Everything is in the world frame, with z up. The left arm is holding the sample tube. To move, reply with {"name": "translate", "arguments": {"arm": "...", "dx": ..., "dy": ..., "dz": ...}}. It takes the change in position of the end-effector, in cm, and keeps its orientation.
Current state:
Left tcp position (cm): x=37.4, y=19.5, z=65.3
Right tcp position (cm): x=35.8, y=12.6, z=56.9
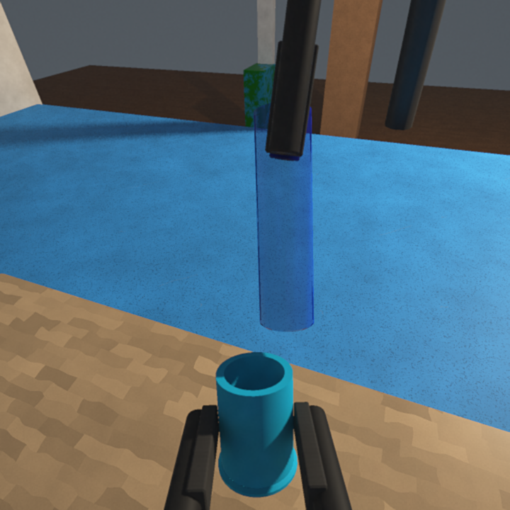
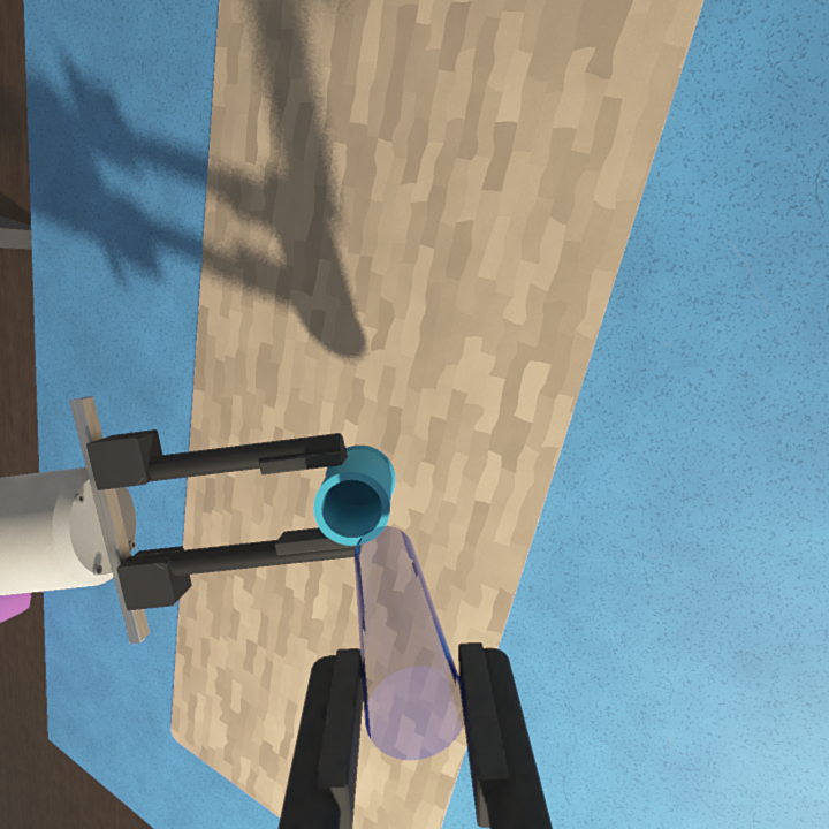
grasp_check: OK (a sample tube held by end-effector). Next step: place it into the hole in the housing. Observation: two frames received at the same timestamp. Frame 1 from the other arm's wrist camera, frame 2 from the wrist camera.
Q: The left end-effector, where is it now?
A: x=37.4, y=19.5, z=65.3
